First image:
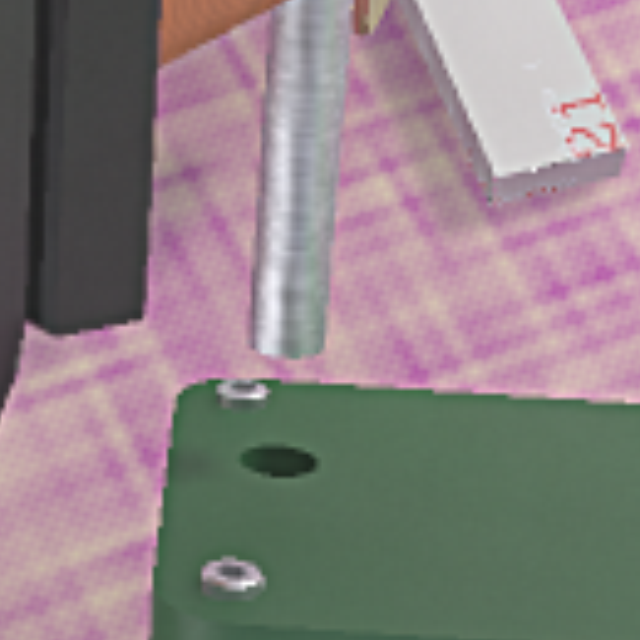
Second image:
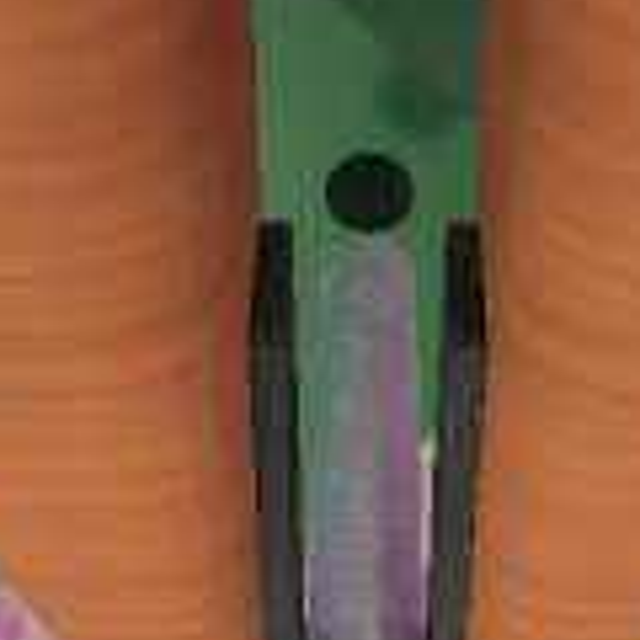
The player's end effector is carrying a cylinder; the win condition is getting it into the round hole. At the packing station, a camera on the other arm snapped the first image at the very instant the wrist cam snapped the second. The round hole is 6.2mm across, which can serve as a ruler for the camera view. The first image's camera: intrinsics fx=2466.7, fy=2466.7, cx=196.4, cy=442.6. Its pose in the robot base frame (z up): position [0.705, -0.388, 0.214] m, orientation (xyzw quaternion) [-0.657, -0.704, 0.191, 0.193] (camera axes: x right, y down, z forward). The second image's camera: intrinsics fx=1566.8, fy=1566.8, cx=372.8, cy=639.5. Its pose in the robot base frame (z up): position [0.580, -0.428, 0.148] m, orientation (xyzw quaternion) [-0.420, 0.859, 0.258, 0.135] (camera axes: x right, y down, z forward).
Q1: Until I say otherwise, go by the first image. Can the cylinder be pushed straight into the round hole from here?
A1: Yes. It's lined up and straight, so push it straight in.
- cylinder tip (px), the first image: [286, 344]
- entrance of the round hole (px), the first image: [278, 461]
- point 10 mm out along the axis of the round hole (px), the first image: [287, 340]
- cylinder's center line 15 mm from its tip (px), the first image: [300, 154]
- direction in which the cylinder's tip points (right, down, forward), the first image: [-0.06, 0.92, 0.38]
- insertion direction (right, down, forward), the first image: [-0.05, 0.92, 0.38]
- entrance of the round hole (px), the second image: [369, 194]
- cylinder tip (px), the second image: [368, 274]
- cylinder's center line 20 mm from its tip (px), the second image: [366, 484]
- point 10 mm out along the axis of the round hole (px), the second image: [368, 278]
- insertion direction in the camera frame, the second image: [0.01, -0.73, 0.68]
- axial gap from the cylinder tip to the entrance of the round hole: 0.0097 m
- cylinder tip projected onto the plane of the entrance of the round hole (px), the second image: [369, 192]
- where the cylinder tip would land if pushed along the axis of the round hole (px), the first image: [277, 461]
